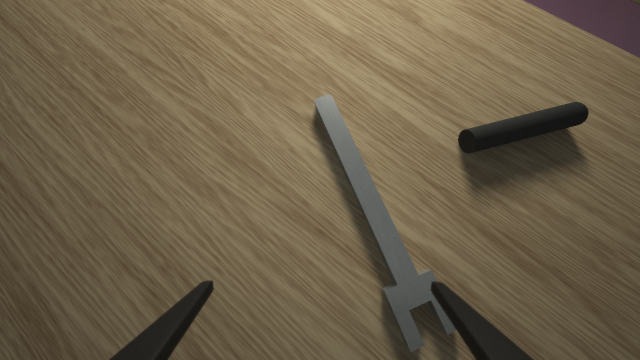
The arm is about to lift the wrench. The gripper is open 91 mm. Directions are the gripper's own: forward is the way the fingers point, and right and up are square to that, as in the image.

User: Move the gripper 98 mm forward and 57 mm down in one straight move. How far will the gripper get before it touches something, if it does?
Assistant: All the way

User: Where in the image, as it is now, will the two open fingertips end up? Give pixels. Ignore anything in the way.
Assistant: (270, 268) and (373, 268)

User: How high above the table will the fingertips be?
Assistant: 7 mm
